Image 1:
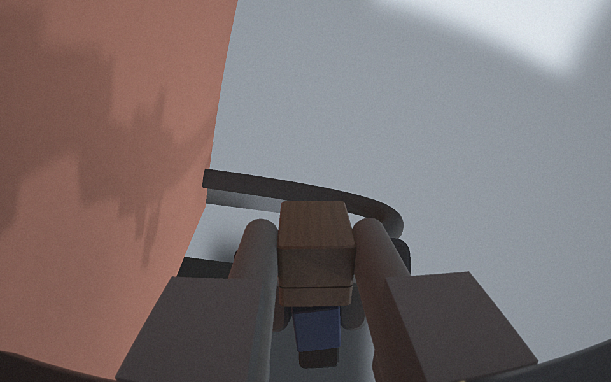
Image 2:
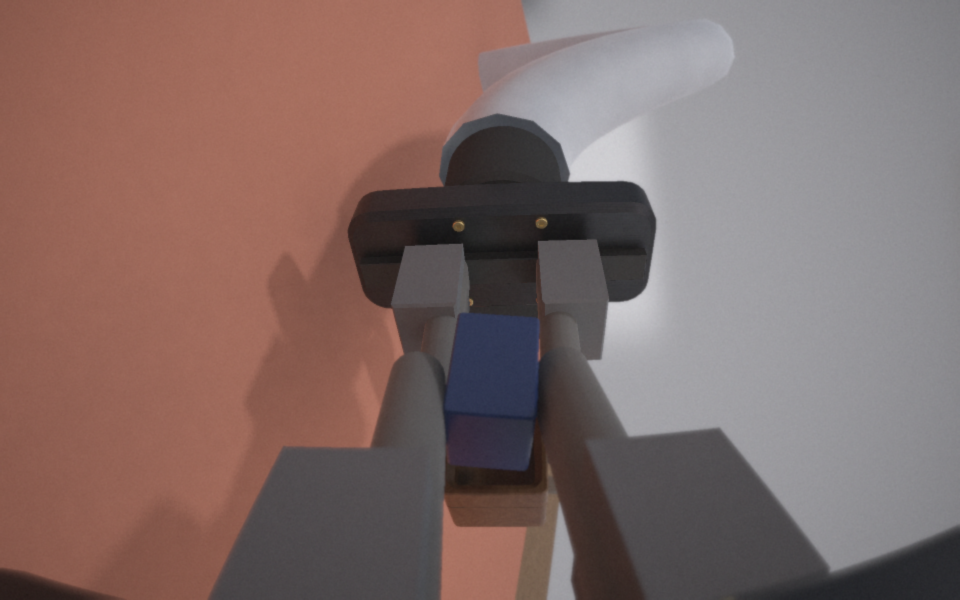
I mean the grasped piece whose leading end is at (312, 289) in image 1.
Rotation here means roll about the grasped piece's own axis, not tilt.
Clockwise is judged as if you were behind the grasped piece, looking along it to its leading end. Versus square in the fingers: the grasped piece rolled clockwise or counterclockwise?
clockwise

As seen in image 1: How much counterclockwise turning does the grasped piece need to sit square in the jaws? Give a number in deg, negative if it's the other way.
-7.8

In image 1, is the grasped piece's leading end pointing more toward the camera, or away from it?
toward

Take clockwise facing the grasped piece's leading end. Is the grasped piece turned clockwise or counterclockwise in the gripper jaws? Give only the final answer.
counterclockwise
